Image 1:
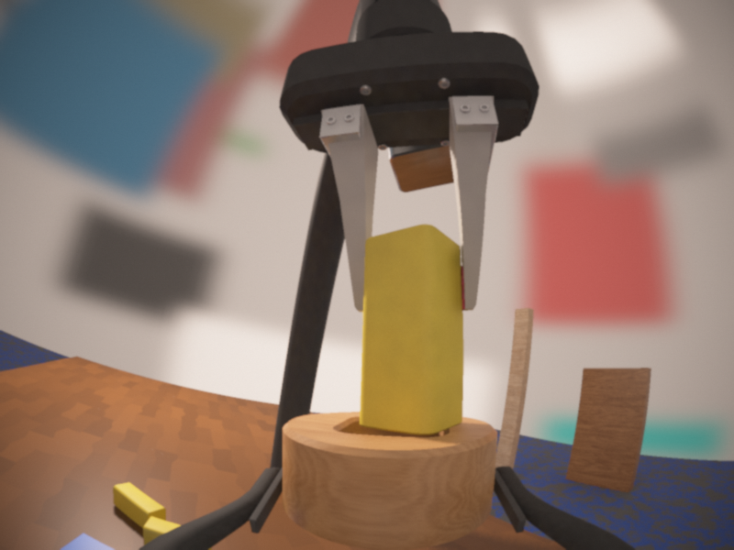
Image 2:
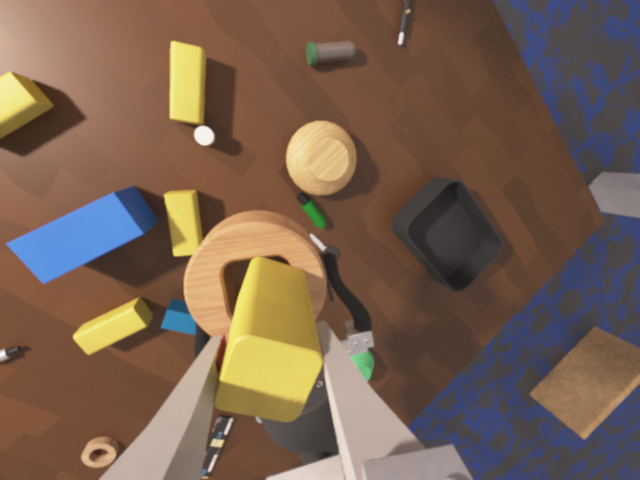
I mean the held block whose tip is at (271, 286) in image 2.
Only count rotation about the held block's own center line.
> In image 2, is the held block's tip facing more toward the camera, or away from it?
Away

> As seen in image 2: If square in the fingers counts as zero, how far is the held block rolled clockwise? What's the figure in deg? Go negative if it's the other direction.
26

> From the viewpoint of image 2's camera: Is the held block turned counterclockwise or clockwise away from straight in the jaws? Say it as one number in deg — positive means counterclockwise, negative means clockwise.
-26
